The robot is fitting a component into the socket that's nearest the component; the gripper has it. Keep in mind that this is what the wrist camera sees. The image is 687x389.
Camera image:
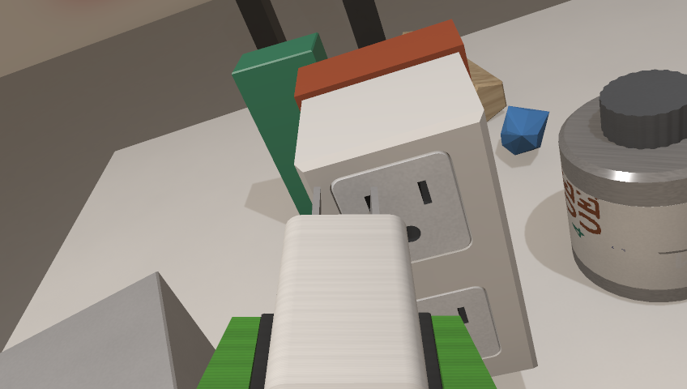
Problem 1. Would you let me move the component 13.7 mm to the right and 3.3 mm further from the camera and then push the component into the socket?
No. Twist the component 18° anticlockwise, as seen from its rear end. Then make that move, and push it straight in.
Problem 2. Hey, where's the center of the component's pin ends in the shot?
(345, 214)
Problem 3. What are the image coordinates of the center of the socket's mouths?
(404, 216)
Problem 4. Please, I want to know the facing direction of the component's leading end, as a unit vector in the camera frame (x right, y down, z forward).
[-0.01, -0.60, 0.80]
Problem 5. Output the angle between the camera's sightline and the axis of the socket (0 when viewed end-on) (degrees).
39°
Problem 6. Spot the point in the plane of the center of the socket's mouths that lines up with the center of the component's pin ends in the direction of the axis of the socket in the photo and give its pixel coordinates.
(345, 209)
